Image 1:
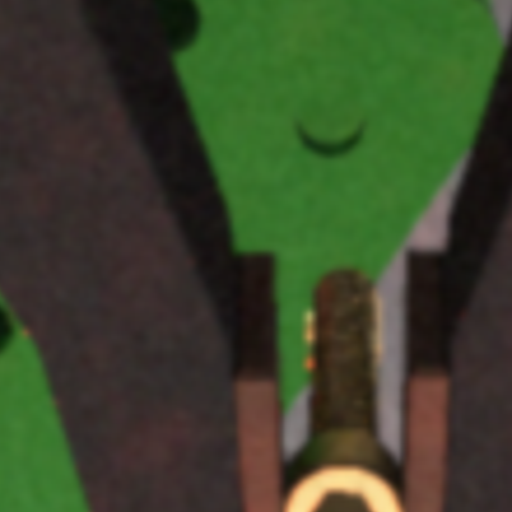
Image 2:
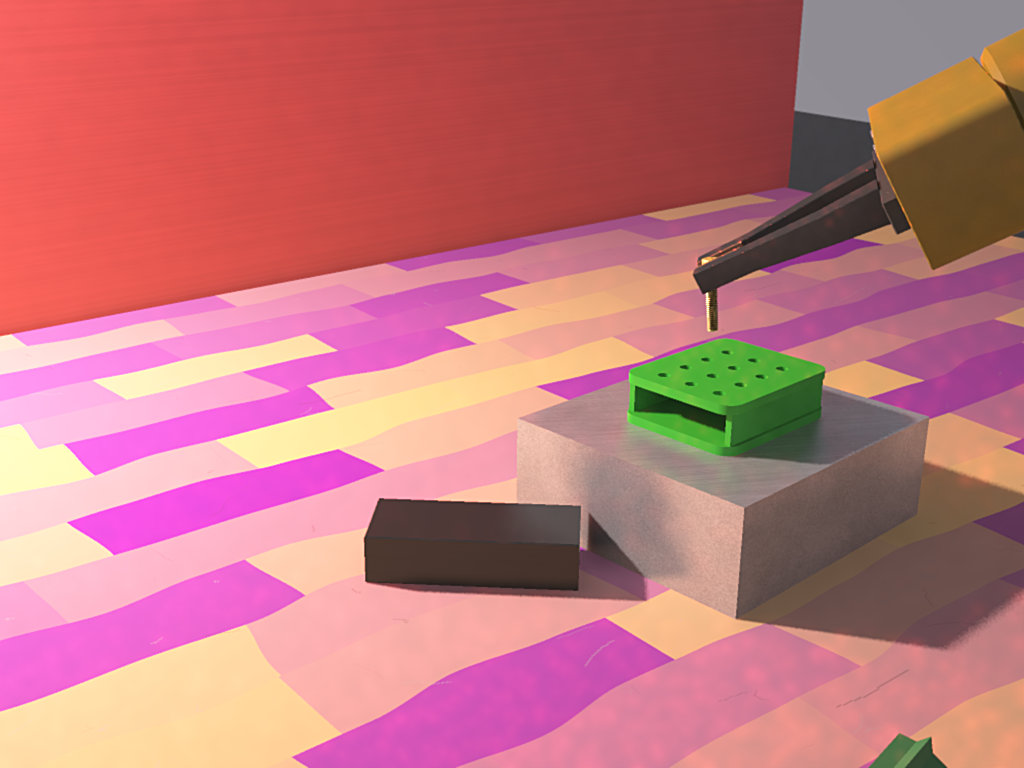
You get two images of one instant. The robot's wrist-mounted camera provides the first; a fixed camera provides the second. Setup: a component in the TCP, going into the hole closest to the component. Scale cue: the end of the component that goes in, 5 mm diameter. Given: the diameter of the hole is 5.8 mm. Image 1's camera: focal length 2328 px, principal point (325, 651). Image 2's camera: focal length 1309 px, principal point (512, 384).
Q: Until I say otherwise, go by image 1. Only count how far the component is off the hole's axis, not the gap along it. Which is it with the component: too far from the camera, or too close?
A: Too far from the camera, 4.5 mm.
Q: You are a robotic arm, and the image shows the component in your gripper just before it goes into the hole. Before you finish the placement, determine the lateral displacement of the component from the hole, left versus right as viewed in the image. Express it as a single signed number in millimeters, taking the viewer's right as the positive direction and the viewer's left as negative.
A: +1.2 mm
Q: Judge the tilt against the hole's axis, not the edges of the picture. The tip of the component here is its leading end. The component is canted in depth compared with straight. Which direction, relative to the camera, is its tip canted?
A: Toward the camera
